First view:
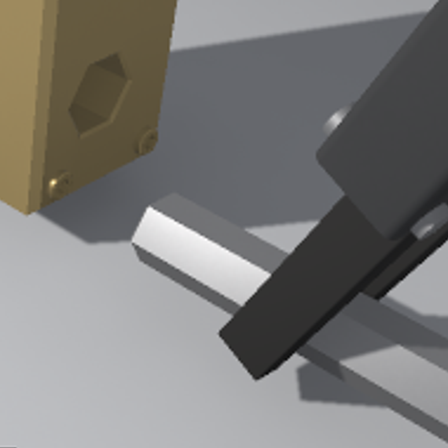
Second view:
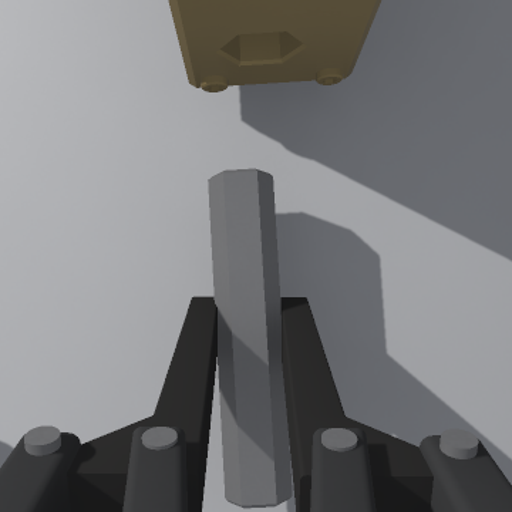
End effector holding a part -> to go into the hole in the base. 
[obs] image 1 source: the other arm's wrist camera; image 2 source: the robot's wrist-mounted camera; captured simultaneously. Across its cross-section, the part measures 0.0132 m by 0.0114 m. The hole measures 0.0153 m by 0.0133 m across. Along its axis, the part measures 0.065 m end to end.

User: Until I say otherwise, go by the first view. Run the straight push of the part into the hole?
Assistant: No. Move the part 15.2 mm toward the top of the picture and 5.1 mm nearer to the camera. Then guide it straight in.
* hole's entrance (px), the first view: [100, 95]
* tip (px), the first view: [153, 225]
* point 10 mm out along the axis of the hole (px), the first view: [143, 116]
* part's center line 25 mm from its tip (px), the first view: [271, 291]
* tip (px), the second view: [240, 174]
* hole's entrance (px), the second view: [261, 49]
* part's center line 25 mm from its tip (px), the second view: [247, 298]
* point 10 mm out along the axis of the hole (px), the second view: [264, 103]
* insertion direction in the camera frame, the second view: [-0.06, -1.00, 0.07]
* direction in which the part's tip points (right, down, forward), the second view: [-0.06, -1.00, 0.07]
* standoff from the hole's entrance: 19.5 mm
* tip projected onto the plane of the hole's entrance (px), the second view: [234, 80]
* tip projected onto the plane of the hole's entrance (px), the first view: [72, 179]
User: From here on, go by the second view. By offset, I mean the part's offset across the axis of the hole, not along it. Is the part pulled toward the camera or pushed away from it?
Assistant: pushed
